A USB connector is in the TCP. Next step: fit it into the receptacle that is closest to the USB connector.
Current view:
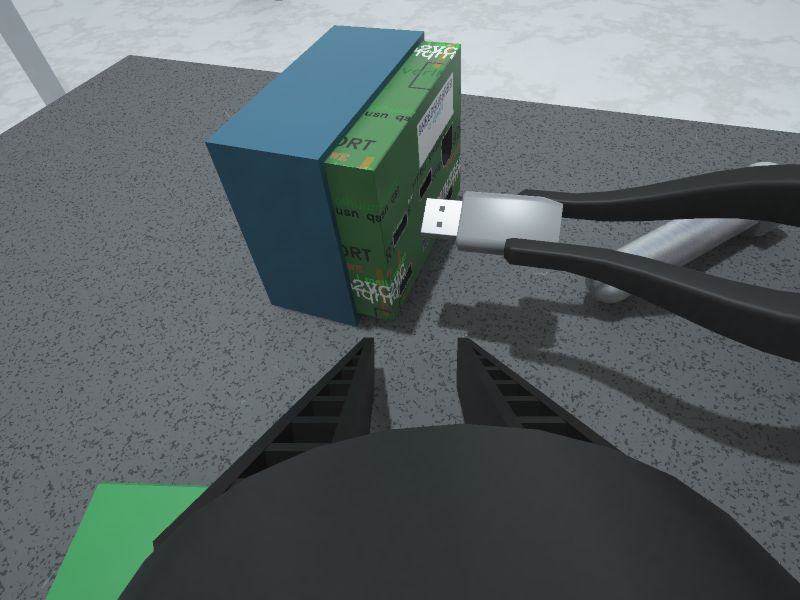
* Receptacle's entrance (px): (400, 228)
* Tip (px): (424, 217)
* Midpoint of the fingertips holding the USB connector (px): (511, 224)
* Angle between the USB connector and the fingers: 2°
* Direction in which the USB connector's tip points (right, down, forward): [-0.96, -0.13, 0.25]
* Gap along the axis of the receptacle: 9.2 mm
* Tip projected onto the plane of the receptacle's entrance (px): (398, 212)
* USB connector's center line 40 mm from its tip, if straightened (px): (549, 240)
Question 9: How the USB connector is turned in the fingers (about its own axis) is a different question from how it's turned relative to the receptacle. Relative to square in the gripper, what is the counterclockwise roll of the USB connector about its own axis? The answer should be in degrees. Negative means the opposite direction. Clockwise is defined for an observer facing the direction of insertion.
30
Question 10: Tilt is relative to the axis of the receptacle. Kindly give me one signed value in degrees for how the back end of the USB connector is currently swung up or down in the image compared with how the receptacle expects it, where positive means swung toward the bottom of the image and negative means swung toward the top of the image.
-5°
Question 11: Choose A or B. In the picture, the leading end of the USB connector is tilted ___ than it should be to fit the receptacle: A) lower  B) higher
A
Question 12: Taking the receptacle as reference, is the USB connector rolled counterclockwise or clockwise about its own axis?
Counterclockwise
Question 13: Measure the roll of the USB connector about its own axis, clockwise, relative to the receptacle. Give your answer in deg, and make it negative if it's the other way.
-30
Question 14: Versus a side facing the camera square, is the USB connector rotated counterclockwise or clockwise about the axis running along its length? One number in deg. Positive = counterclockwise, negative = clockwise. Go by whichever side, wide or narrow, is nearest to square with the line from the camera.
-20
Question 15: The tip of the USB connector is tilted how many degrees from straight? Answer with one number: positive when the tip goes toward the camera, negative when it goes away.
+4°
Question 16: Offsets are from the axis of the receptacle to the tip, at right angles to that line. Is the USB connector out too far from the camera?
No
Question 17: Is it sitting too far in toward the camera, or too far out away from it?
Too far in toward the camera
